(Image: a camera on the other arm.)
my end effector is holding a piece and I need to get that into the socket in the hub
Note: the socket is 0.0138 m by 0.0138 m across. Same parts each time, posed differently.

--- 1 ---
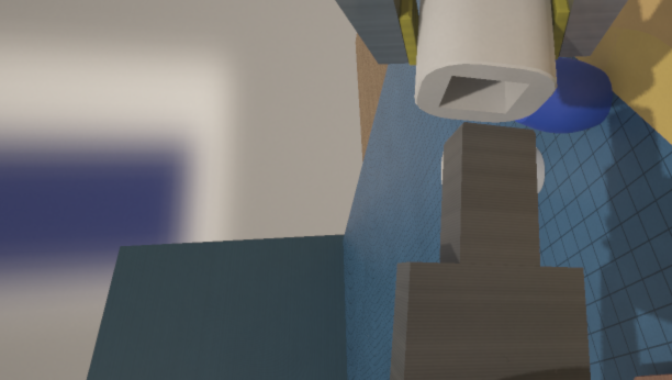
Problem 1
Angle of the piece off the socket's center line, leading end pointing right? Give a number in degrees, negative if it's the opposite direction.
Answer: +1
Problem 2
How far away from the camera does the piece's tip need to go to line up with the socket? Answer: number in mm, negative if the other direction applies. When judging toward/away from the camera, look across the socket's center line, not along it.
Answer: +3.8
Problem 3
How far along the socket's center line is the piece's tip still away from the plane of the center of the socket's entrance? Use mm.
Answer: 9.1 mm

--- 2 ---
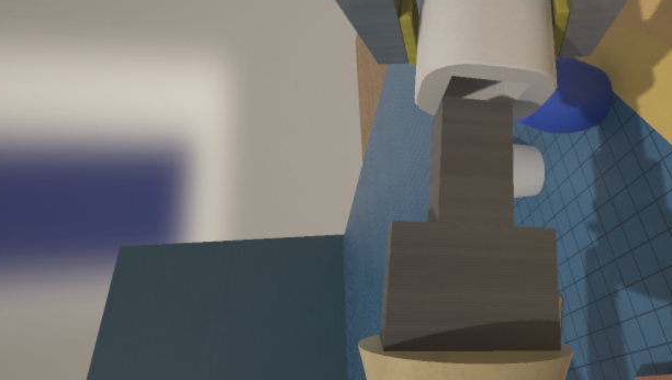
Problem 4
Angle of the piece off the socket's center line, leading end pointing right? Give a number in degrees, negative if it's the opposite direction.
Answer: +1
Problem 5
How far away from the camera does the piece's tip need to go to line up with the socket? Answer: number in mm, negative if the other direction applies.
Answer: +0.3
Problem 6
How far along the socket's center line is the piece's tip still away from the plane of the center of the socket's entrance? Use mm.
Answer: 3.0 mm

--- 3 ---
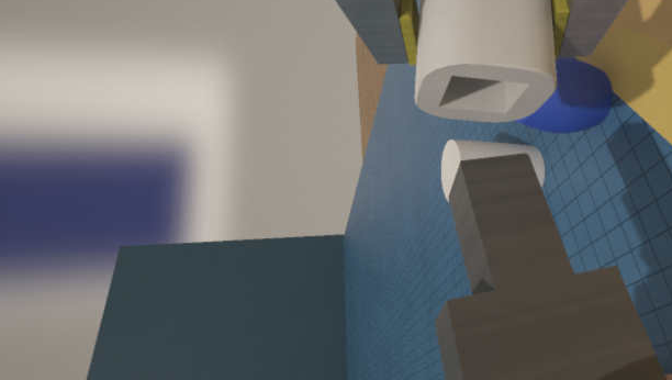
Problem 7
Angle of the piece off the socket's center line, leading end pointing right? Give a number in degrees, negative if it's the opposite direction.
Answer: -15
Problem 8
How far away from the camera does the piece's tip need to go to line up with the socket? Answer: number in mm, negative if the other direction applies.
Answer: -1.5
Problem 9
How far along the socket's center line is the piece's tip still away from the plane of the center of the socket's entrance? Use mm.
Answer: 14.3 mm

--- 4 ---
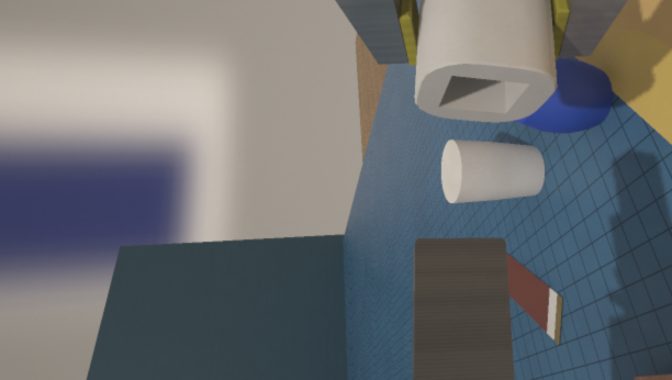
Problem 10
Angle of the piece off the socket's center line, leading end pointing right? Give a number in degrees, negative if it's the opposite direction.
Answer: -2
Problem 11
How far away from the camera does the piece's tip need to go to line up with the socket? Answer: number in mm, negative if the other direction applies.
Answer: +8.0
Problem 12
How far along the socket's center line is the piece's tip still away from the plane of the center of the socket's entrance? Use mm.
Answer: 27.1 mm

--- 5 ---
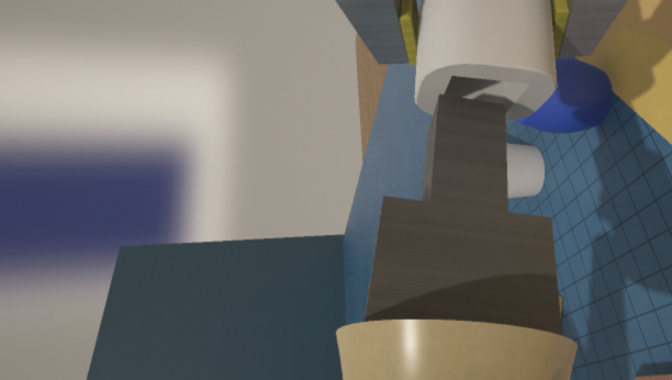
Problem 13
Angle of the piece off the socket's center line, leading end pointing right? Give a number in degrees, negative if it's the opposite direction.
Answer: +1
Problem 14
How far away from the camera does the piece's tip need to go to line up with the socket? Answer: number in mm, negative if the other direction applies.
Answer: -2.7
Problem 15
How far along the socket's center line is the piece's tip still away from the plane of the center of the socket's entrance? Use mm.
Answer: 3.1 mm
